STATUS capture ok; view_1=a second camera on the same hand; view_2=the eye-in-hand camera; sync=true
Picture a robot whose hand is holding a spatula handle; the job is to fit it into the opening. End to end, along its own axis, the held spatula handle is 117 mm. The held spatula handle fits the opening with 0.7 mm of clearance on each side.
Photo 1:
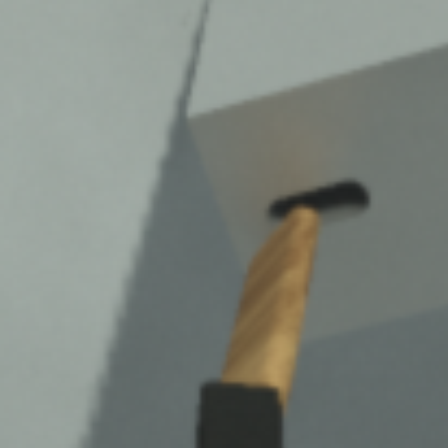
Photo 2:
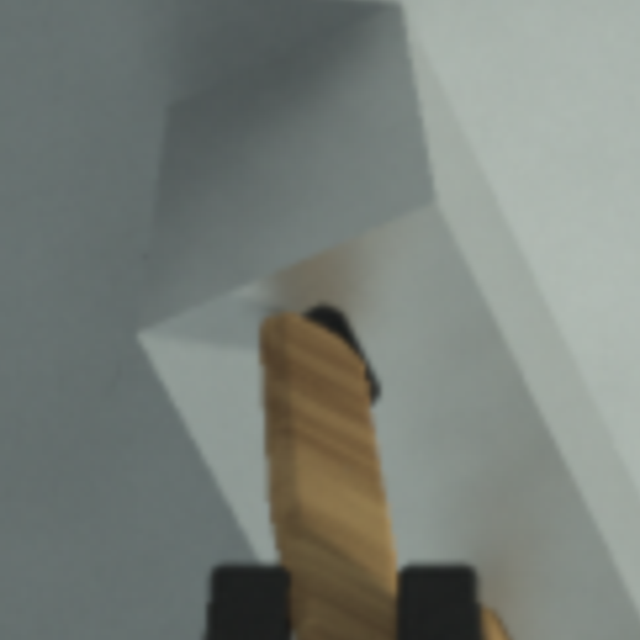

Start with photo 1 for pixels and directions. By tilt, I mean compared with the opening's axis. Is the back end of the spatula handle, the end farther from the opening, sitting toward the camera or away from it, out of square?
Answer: Toward the camera
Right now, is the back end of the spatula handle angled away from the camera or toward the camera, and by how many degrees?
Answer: Toward the camera, 2.3 degrees
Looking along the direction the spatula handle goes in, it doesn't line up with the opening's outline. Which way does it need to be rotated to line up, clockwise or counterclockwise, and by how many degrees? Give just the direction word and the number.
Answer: clockwise 33.5
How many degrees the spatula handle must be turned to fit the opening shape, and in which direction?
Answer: 33.5° clockwise
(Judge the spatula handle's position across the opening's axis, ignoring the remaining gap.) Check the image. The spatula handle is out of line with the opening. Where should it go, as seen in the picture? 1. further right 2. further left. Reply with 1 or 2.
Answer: 1
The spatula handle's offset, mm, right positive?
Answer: -3.6 mm
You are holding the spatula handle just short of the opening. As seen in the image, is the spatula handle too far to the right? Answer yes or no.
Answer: No
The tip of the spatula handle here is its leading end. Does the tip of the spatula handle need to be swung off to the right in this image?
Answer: No.
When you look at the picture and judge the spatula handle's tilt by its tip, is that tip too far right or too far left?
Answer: The tip is too far right.
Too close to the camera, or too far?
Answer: Too far.
